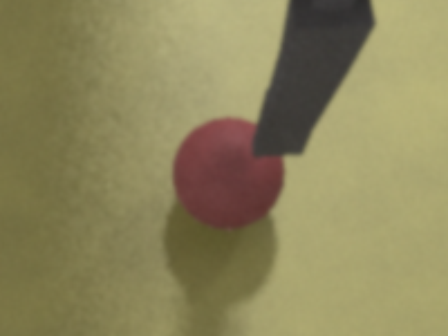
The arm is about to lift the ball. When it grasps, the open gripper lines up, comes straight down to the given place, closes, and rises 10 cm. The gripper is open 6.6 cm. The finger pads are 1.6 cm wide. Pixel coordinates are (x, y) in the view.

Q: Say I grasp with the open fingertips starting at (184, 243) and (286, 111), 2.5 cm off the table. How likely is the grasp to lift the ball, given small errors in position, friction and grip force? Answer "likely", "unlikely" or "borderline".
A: borderline
